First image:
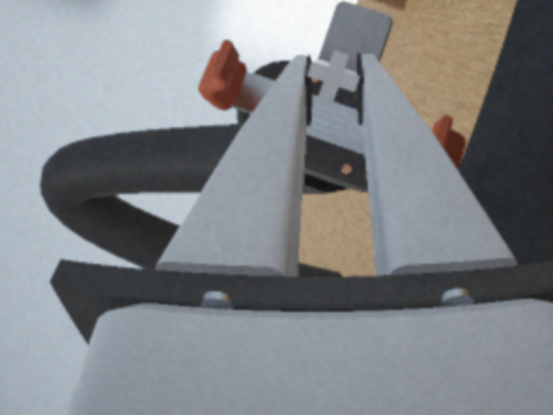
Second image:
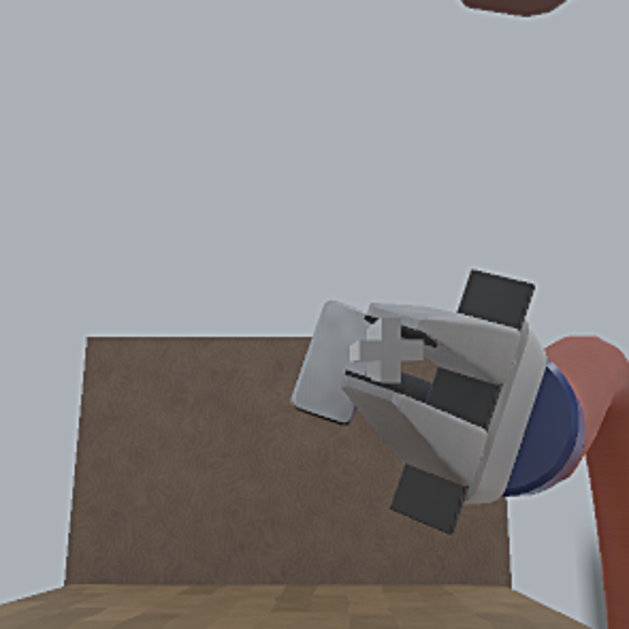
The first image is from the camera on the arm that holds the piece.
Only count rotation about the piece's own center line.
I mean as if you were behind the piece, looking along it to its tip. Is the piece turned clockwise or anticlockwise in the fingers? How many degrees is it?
19° clockwise
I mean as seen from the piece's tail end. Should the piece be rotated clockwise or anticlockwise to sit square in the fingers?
Anticlockwise
